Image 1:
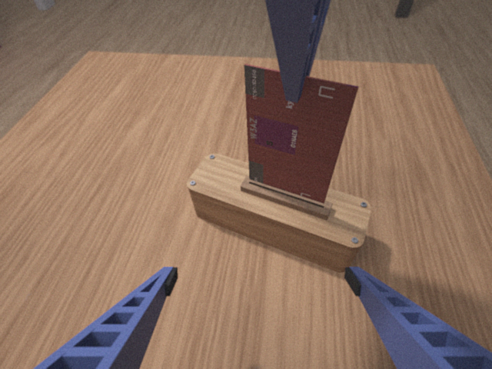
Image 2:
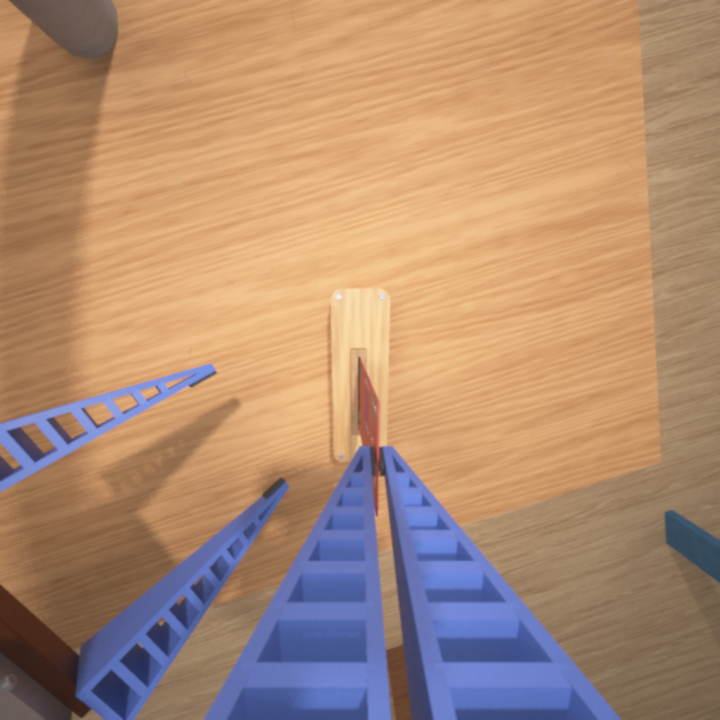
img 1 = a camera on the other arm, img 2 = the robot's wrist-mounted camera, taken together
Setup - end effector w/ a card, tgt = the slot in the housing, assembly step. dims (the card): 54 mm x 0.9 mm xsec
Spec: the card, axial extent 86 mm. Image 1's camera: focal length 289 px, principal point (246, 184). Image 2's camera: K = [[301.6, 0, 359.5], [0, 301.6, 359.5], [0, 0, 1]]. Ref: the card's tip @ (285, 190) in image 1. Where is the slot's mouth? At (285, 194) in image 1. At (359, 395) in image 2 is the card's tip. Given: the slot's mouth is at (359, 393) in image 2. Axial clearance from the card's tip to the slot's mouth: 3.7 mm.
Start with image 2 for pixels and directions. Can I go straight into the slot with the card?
Yes. It's lined up and straight, so slide it straight in.
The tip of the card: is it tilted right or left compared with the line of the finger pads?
Left
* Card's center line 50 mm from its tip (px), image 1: (291, 135)
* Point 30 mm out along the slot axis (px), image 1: (288, 164)
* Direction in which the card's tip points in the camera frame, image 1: [0.04, 0.63, 0.78]
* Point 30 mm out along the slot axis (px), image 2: (363, 409)
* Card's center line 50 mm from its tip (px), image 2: (368, 426)
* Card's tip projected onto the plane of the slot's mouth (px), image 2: (359, 393)
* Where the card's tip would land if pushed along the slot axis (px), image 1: (285, 193)
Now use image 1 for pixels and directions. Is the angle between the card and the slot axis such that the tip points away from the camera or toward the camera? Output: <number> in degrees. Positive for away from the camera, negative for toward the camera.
0
